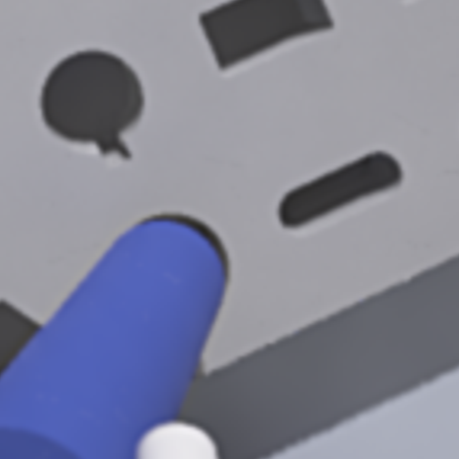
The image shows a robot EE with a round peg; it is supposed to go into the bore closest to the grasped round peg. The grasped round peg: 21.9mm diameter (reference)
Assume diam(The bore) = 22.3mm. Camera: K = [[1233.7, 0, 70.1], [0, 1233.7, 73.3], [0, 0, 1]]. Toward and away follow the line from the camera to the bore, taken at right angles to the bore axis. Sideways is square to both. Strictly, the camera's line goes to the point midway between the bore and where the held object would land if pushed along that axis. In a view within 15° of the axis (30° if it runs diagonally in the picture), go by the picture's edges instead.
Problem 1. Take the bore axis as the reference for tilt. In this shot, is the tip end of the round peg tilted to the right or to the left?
It's tilted to the right.
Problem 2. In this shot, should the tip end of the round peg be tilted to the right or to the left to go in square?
It should be tilted to the left.
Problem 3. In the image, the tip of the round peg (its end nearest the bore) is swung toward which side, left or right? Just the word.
right
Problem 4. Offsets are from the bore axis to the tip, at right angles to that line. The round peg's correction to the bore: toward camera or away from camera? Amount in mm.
Away from camera, 2 mm.
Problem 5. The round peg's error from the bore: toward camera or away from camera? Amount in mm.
Toward camera, 2 mm.
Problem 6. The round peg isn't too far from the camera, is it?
No, it isn't.
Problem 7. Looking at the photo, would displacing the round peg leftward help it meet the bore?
No
